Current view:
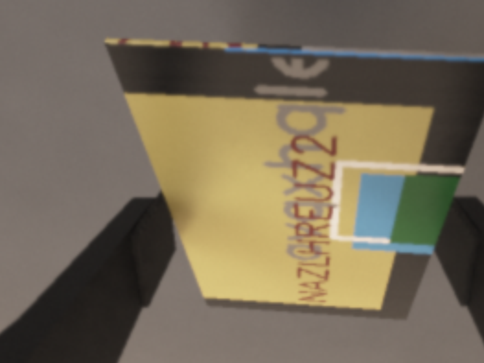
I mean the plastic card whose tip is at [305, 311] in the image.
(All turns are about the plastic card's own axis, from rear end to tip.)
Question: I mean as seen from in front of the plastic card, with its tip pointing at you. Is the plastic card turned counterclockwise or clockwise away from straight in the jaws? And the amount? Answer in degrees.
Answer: 5° counterclockwise
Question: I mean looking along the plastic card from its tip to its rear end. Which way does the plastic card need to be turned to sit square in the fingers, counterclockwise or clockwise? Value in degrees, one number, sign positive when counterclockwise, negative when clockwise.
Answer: -5
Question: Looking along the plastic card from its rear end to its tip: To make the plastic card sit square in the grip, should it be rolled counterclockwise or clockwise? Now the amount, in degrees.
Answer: 5° counterclockwise
